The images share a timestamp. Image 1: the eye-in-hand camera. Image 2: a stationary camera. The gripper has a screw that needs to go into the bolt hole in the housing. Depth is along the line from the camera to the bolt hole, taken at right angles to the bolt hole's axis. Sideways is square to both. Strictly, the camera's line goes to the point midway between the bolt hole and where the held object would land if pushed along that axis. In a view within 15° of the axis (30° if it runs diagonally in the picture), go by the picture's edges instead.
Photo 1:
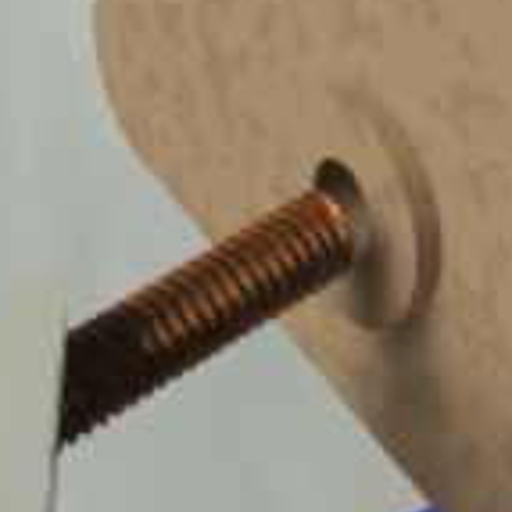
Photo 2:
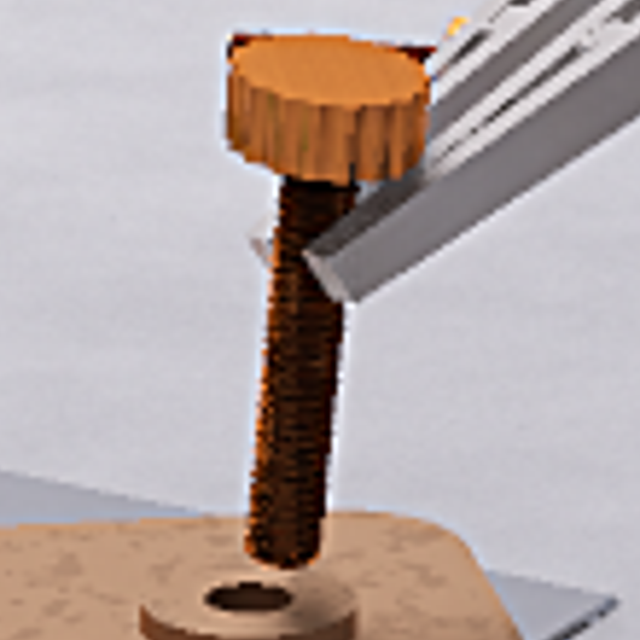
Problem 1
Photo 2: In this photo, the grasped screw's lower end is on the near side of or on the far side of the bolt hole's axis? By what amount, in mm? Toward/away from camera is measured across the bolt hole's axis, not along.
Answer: far side, 1.7 mm
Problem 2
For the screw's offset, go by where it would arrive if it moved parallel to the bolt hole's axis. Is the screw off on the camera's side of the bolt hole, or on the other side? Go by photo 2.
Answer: the other side
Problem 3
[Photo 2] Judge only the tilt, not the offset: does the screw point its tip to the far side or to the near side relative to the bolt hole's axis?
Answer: far side
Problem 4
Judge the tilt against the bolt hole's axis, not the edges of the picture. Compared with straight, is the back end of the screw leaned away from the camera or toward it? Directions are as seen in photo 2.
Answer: Toward the camera
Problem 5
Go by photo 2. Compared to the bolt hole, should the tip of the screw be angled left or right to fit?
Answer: Right.
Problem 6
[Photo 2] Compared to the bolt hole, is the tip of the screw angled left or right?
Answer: Left.
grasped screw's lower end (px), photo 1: [331, 229]
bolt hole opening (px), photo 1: [341, 207]
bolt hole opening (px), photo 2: [249, 598]
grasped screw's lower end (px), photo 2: [282, 552]
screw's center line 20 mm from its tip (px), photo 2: [306, 310]
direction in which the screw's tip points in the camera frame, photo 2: [-0.11, 0.86, 0.50]
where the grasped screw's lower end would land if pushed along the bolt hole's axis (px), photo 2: [282, 590]
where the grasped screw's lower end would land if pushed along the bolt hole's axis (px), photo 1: [366, 215]
